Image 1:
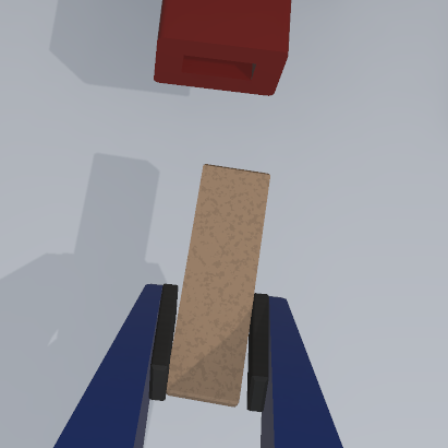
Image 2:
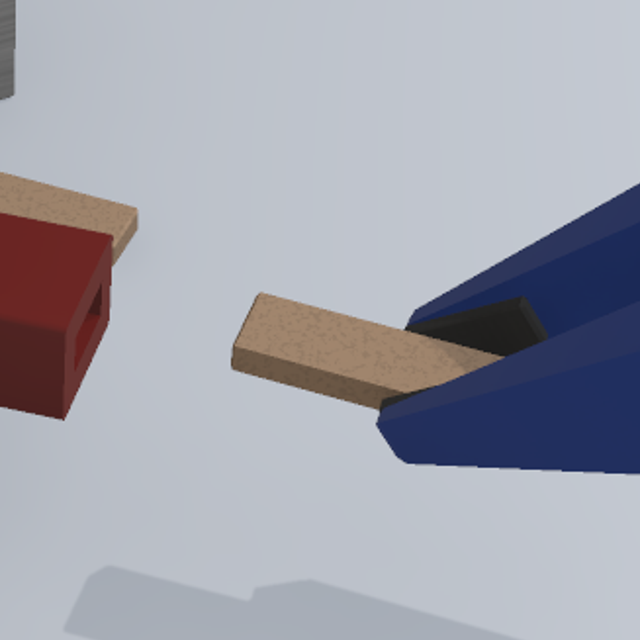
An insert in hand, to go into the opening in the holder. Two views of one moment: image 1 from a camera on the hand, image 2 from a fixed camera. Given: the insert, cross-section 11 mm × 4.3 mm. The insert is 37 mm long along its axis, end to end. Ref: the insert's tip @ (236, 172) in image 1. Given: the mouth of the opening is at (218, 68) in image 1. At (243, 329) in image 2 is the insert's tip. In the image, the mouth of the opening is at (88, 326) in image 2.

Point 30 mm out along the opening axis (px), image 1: (203, 230)
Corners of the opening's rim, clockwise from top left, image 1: (183, 55), (256, 63), (251, 80), (181, 72)
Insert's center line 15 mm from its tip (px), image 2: (354, 360)
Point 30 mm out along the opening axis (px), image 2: (313, 372)
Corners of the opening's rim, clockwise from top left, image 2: (102, 281), (100, 315), (74, 373), (75, 338)
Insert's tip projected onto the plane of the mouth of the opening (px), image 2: (98, 300)
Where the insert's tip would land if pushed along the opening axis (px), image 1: (244, 68)
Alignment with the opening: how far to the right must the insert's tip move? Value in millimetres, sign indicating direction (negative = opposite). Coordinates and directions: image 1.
-4.6
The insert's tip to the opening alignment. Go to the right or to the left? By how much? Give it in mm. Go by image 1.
4.6 mm left
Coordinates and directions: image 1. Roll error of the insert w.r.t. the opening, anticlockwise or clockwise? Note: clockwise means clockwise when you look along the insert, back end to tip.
Anticlockwise
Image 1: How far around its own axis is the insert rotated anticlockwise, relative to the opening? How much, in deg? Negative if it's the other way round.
4
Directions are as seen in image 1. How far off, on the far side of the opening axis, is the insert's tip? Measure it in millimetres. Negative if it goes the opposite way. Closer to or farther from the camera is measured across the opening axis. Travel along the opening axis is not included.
-0.6
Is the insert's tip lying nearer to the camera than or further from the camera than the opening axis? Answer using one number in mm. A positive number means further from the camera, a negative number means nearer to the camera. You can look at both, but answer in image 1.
-0.6
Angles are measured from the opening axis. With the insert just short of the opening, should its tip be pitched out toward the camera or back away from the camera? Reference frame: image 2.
Out toward the camera
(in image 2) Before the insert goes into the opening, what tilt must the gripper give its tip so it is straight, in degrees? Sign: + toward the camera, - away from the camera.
+2°
